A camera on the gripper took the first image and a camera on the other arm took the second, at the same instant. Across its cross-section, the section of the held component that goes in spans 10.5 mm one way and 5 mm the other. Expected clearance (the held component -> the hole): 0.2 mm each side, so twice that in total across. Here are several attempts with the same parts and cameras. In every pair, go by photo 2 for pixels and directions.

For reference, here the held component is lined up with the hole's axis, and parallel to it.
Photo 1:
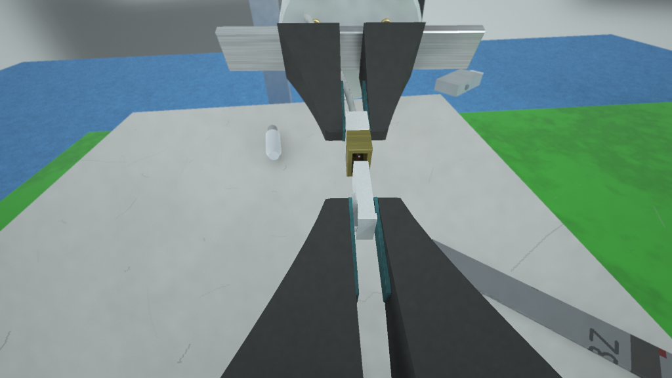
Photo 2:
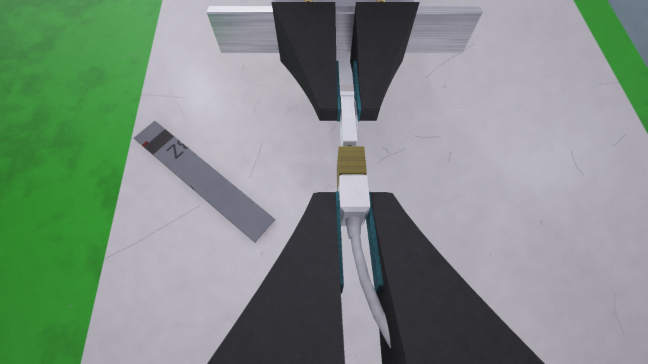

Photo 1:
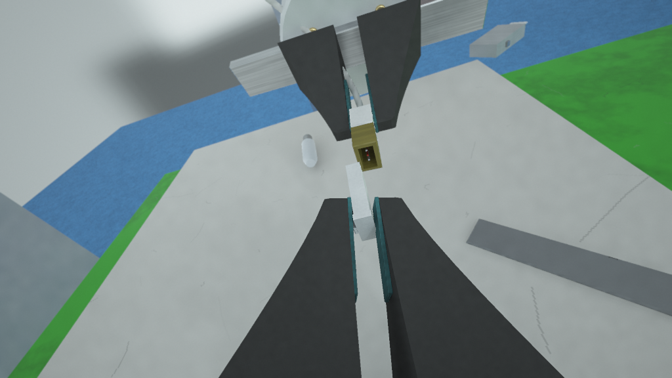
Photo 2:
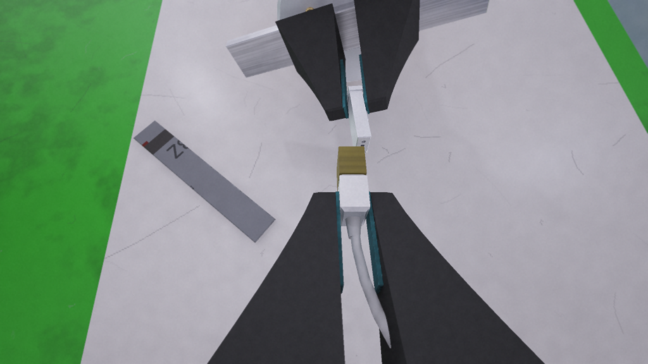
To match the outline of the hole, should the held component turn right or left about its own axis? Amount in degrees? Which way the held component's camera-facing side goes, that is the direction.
0°
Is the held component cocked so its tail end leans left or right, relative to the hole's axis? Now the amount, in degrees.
left, 4°
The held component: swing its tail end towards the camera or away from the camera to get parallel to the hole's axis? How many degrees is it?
away, 4°
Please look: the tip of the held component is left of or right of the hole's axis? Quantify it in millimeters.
right, 5 mm
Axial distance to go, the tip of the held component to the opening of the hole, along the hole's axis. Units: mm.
6 mm

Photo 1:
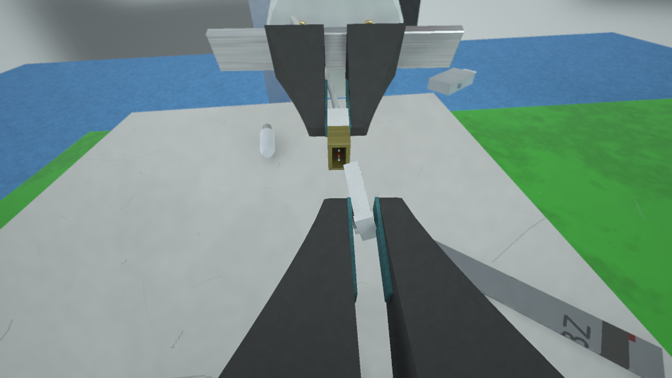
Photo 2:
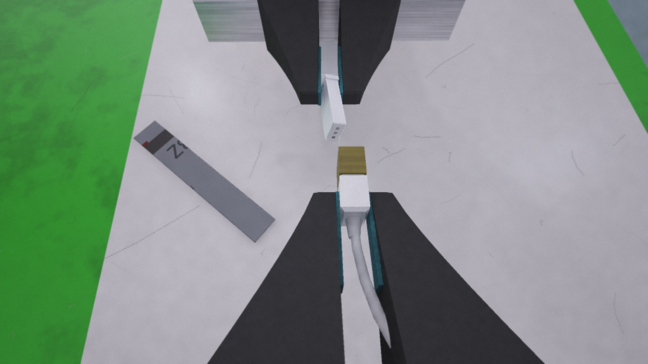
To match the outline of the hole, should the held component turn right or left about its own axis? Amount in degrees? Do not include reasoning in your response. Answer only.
left, 15°
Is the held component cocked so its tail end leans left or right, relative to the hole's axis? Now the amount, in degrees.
left, 6°
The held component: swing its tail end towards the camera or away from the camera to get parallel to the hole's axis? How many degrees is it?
away, 2°
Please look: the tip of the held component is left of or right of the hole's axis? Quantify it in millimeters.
left, 5 mm
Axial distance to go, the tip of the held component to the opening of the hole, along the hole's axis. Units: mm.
10 mm
